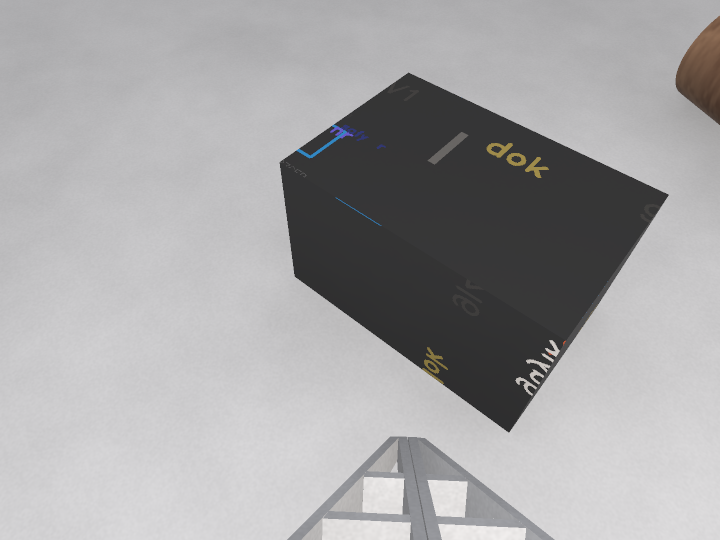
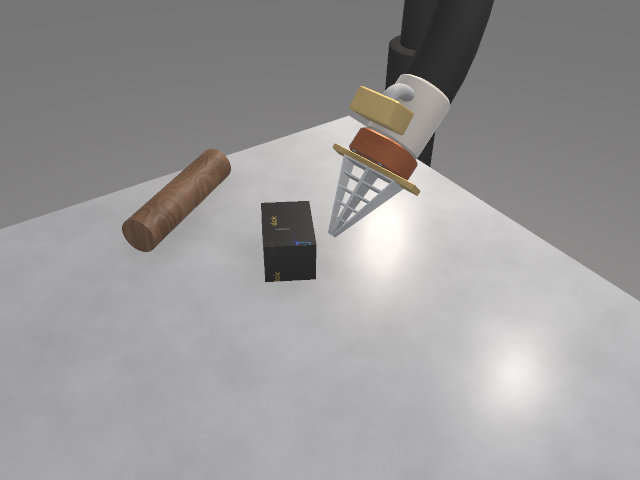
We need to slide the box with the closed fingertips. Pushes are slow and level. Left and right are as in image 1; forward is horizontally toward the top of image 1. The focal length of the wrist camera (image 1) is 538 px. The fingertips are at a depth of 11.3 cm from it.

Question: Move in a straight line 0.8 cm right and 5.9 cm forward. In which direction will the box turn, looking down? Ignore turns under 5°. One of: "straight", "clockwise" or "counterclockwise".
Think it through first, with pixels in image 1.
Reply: The push goes from [407, 448] to [423, 237].
In image 1, it goes mostly up.
The center of mass is at [455, 241]. Projected to the push's height, it's at [448, 271].
The push's line passes left of the center of mass.
Pushing up, left of the center of mass, turns it clockwise.
Answer: clockwise
